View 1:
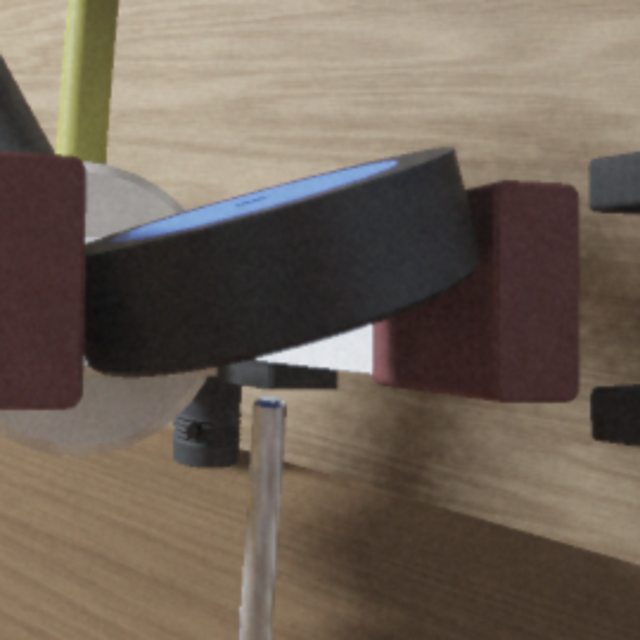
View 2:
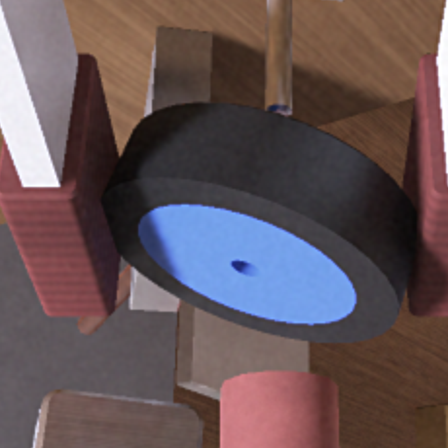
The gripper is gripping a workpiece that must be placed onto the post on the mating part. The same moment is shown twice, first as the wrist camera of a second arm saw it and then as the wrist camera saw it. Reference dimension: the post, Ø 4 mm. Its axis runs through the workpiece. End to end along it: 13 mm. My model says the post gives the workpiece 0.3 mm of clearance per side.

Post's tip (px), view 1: (270, 398)
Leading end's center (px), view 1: (282, 311)
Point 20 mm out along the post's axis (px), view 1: (280, 229)
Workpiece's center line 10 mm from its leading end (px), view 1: (259, 226)
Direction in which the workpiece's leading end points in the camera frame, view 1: [0.27, 0.95, 0.13]
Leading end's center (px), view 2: (274, 193)
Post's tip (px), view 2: (278, 114)
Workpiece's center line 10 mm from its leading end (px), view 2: (252, 251)
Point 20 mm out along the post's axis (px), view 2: (277, 238)
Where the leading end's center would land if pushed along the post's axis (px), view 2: (275, 128)
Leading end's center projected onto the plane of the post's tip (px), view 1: (276, 406)
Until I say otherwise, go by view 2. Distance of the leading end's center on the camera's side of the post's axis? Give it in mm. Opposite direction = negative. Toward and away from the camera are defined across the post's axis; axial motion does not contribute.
-4
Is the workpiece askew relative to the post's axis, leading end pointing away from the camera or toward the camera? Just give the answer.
Away
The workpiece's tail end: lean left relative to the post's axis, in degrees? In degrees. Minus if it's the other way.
18
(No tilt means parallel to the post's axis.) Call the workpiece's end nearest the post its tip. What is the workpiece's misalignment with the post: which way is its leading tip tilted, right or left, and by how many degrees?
Right, 18 degrees
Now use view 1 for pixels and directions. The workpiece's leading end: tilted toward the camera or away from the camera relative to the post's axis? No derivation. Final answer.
Away
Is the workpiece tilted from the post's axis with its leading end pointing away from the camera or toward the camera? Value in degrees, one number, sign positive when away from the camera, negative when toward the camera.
2
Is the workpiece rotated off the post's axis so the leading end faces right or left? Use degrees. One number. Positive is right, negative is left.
18
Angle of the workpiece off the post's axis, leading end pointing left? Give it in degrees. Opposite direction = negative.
-18
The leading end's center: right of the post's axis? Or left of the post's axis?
Right
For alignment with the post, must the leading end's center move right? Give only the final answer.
No
